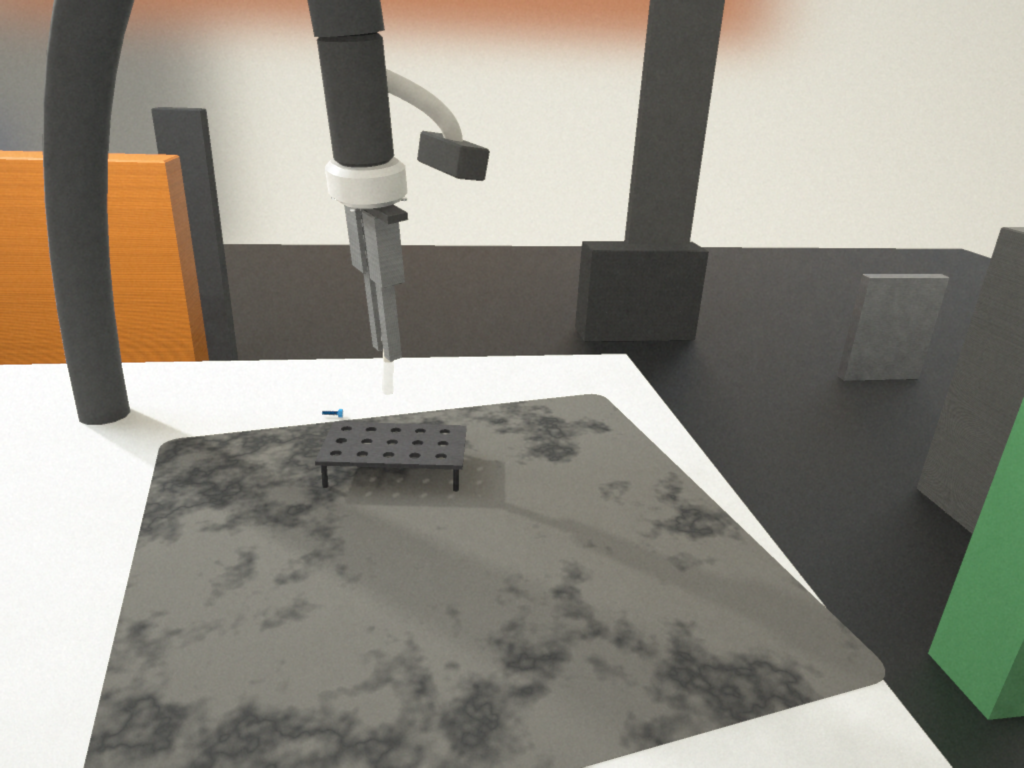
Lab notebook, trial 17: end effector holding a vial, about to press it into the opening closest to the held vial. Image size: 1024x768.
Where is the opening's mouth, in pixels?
(392, 442)

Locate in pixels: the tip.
(387, 392)

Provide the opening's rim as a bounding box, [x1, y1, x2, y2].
[386, 439, 398, 444]

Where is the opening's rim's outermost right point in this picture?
(398, 441)

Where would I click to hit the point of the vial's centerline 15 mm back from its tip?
(388, 376)

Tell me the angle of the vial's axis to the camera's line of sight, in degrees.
61°

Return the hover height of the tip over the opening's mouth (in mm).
45 mm

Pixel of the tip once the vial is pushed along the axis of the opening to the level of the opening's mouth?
(389, 439)

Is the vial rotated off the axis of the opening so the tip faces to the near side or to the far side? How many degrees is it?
Far side, 4°

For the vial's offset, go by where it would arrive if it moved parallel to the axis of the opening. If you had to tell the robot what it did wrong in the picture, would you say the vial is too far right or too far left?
I'd say it's too far left.

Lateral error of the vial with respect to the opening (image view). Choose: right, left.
Left

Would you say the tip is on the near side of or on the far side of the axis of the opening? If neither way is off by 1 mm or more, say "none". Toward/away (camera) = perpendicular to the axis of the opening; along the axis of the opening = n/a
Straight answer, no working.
Far side
